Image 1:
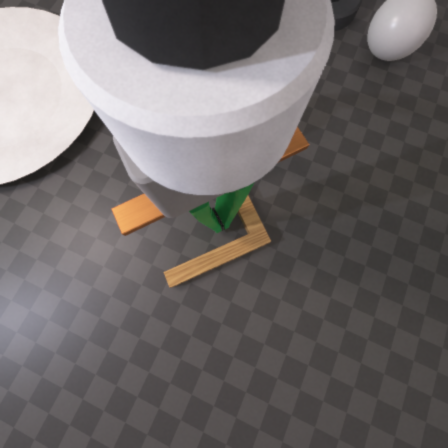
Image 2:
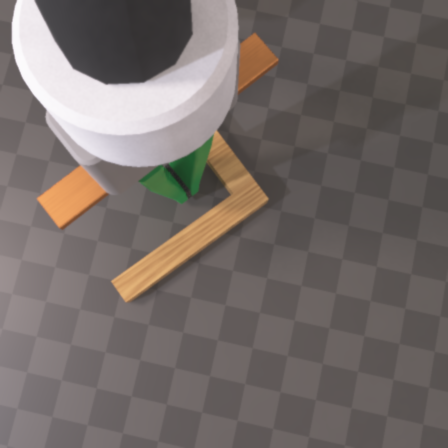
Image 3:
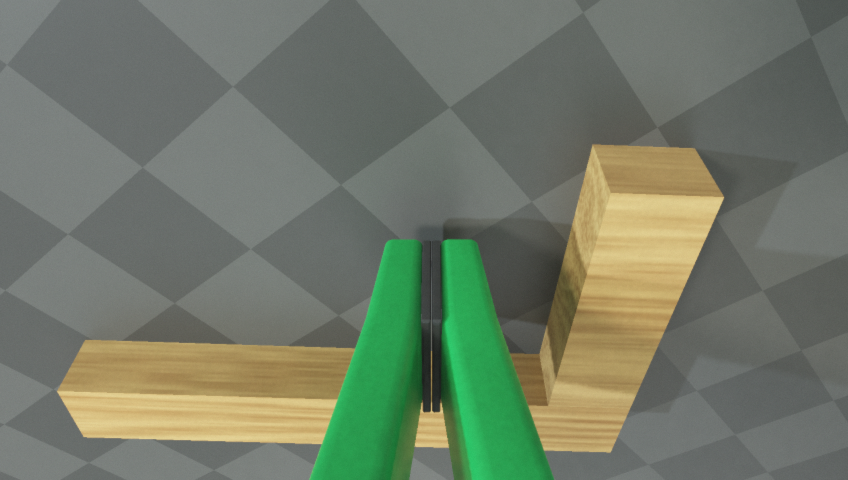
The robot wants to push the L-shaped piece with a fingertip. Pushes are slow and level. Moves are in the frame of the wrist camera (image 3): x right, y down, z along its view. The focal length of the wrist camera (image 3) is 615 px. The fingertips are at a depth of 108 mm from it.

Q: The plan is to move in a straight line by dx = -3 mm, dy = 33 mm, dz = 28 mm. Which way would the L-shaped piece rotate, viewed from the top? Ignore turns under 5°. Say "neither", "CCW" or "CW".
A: neither

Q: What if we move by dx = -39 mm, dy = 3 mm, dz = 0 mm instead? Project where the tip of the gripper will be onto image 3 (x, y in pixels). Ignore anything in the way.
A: (209, 304)

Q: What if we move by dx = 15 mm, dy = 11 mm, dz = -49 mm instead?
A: (597, 441)
